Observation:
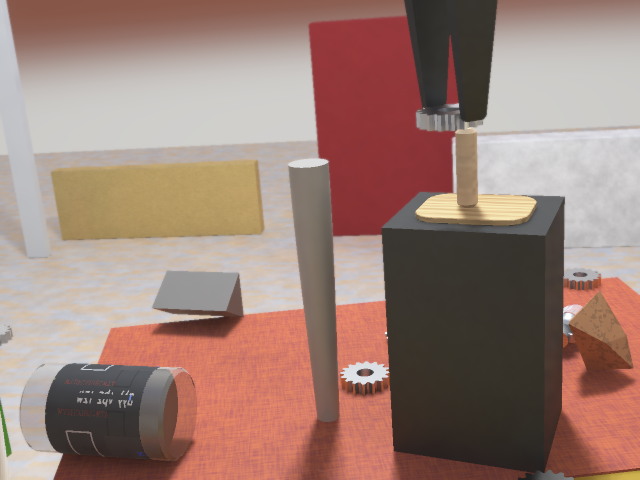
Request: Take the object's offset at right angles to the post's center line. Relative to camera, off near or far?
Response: Near
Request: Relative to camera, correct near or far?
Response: Far
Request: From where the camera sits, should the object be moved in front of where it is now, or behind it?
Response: behind
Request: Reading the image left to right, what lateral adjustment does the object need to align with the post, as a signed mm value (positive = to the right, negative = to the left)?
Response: +7.5 mm
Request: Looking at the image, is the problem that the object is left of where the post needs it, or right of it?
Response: It's left of it.
